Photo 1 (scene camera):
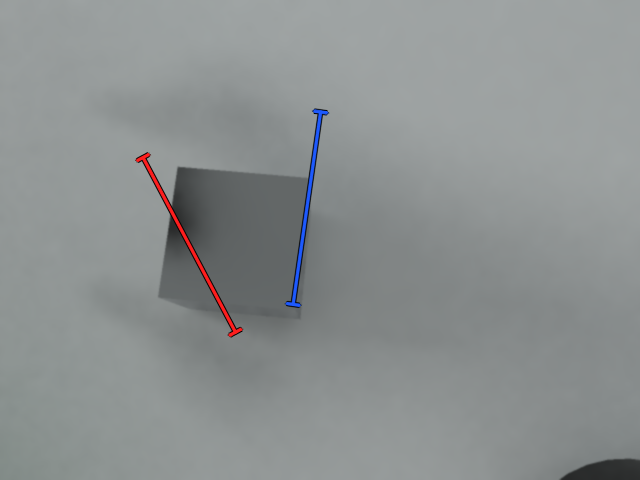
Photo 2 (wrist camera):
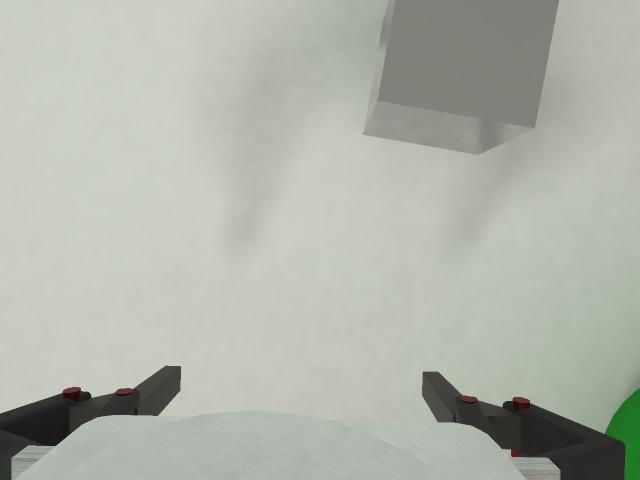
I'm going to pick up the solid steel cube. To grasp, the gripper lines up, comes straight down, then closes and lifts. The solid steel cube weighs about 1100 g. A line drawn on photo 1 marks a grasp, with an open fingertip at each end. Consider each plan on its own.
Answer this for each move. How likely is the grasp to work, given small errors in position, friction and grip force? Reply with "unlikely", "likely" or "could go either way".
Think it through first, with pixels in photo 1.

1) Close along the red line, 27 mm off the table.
Open fingertips: (143, 157) and (235, 332)
Way in: clear.
The fingers overlap it by 24 mm from their tips.
They meet a corner or a slope.
That's too steep for friction to hold.
Answer: unlikely

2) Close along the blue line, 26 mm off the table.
Open fingertips: (293, 304) and (320, 111)
Way in: a finger hits the solid steel cube at (296, 298).
Answer: unlikely
